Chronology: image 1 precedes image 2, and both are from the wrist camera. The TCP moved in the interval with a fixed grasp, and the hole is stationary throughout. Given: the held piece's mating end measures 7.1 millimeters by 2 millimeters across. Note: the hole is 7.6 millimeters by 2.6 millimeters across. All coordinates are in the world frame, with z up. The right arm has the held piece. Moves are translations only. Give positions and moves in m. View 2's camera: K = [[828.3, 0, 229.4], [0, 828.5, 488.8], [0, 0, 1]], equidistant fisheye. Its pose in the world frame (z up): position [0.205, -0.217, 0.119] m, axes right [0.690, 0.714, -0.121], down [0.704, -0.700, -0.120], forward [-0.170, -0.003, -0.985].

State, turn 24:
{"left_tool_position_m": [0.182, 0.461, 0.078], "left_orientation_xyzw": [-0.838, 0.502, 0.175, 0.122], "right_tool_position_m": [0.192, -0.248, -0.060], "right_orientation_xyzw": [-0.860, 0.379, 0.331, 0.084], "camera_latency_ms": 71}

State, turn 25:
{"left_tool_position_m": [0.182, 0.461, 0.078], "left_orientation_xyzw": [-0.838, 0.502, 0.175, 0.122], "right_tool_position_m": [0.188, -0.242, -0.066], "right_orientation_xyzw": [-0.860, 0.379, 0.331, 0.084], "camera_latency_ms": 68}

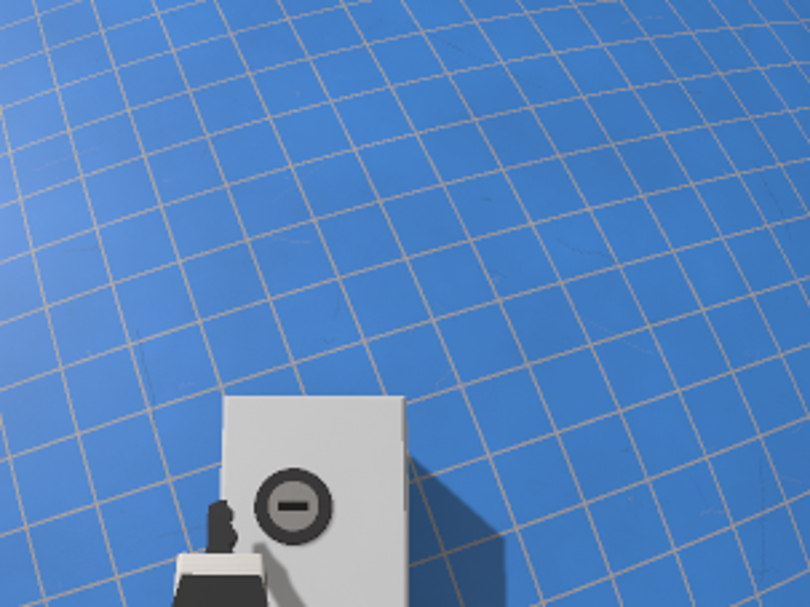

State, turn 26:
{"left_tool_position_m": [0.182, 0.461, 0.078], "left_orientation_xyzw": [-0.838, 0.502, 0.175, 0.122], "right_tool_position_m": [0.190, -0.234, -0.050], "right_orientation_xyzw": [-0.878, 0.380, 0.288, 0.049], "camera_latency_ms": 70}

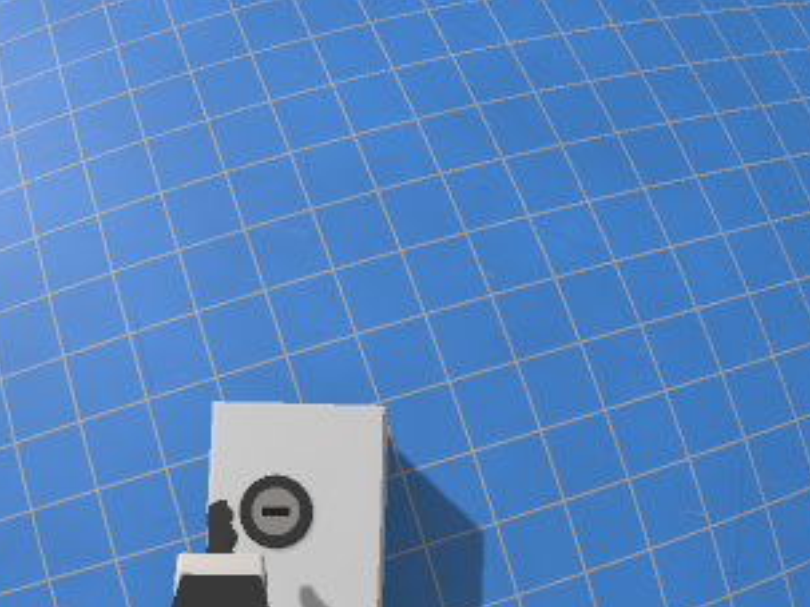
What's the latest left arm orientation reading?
[-0.838, 0.502, 0.175, 0.122]
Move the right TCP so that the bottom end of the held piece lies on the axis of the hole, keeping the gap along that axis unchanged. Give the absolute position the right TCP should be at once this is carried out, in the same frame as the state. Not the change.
[0.198, -0.226, -0.050]
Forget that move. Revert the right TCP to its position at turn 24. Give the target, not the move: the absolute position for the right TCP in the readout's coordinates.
[0.192, -0.248, -0.060]
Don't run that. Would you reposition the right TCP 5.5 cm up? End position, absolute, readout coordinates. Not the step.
[0.190, -0.234, 0.005]
